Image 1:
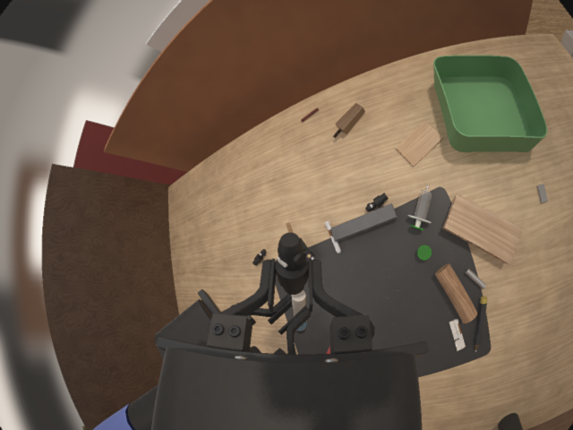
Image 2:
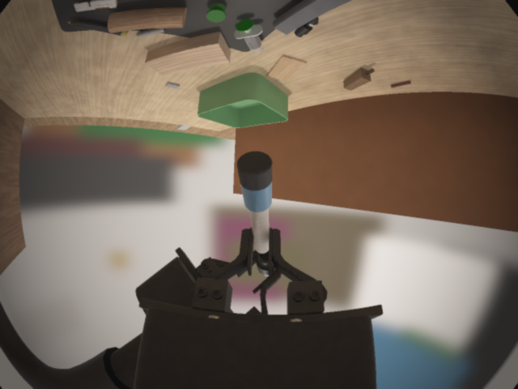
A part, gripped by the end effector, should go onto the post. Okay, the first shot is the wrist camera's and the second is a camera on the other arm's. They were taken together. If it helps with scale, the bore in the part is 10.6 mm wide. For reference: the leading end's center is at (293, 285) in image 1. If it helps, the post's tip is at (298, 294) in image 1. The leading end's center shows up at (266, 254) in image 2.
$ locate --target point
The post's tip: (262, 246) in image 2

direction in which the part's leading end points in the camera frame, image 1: [0.07, 0.70, 0.71]
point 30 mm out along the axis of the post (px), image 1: (297, 272)
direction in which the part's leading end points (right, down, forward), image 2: [-0.06, -0.60, -0.80]
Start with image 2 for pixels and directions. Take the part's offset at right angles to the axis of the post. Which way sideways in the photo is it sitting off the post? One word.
right
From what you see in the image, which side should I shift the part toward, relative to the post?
The left
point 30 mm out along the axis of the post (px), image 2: (263, 261)
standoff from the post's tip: 12 mm
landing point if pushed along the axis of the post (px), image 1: (294, 293)
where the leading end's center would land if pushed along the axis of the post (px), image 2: (266, 248)
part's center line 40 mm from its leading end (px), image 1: (290, 247)
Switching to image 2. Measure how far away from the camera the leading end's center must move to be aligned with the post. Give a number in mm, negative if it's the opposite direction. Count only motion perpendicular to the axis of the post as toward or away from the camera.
2
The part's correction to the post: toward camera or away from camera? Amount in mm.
Away from camera, 2 mm.
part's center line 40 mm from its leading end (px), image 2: (267, 270)
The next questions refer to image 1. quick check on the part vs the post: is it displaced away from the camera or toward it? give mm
away from the camera, 1 mm
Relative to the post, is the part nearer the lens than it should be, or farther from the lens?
Farther
